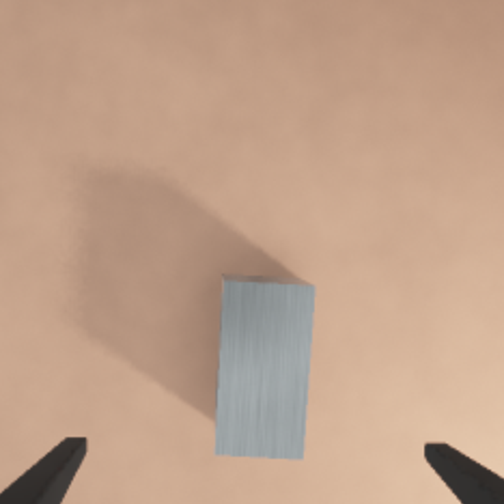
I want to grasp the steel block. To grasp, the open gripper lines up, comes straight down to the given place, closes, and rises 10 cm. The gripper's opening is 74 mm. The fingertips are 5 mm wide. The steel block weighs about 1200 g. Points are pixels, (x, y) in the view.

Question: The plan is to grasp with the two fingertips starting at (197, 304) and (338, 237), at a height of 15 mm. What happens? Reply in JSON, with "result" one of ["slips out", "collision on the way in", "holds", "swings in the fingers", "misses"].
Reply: {"result": "slips out"}
